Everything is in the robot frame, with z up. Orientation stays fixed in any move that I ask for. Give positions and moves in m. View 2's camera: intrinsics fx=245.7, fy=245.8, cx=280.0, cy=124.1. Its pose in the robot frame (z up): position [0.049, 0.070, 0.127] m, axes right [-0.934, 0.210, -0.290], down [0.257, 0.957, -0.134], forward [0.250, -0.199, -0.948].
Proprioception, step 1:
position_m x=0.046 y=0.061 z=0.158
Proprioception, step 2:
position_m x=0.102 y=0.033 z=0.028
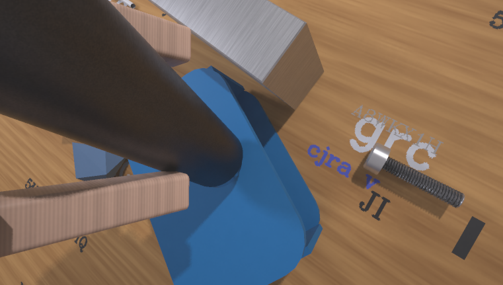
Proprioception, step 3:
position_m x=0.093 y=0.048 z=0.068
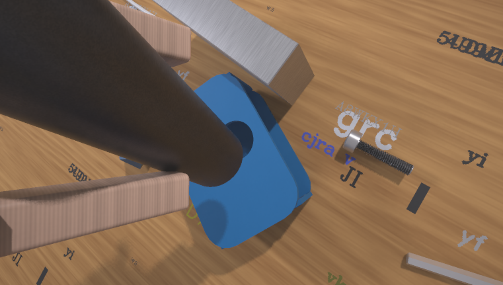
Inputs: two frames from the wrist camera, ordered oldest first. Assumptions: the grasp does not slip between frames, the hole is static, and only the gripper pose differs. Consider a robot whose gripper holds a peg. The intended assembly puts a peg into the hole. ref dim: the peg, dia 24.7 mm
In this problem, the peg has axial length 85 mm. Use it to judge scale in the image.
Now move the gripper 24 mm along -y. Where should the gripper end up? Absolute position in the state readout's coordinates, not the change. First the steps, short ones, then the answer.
Now at x=0.093 y=0.048 z=0.068
Move by x=0.000 y=-0.024 z=0.000
x: 0.093 + 0.000 = 0.093
y: 0.048 - 0.024 = 0.024
z: 0.068 + 0.000 = 0.068
=> x=0.093 y=0.024 z=0.068
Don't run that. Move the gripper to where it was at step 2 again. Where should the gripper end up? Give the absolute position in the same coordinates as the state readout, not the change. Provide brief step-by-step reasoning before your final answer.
Now at x=0.093 y=0.048 z=0.068
Move by x=0.009 y=-0.015 z=-0.040
x: 0.093 + 0.009 = 0.102
y: 0.048 - 0.015 = 0.033
z: 0.068 - 0.040 = 0.028
=> x=0.102 y=0.033 z=0.028
